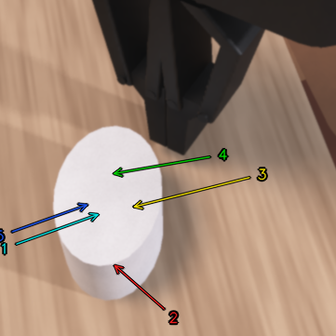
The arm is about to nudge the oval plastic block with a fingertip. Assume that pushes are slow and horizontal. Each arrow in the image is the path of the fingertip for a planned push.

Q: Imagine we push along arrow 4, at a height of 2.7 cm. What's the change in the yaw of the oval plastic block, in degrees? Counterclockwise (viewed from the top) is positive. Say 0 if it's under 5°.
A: 35

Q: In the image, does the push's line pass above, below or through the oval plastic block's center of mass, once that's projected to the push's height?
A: Above it

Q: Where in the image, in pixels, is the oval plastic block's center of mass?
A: (111, 212)

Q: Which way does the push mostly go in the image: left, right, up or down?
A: left

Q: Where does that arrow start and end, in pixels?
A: From (209, 156) to (114, 173)
